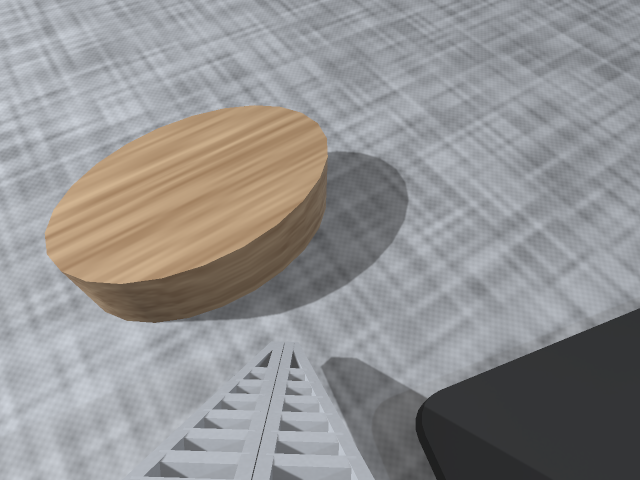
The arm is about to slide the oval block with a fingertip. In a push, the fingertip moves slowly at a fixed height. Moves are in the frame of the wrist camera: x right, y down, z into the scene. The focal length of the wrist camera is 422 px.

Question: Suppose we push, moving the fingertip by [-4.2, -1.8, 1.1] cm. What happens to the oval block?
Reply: It slides, and turns clockwise by about 15° (seen from above).

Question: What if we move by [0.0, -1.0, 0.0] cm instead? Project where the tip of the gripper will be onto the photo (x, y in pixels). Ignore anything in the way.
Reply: [284, 313]

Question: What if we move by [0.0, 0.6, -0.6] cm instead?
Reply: [283, 374]

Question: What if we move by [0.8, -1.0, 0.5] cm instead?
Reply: [312, 312]

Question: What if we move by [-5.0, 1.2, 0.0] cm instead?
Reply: [114, 388]
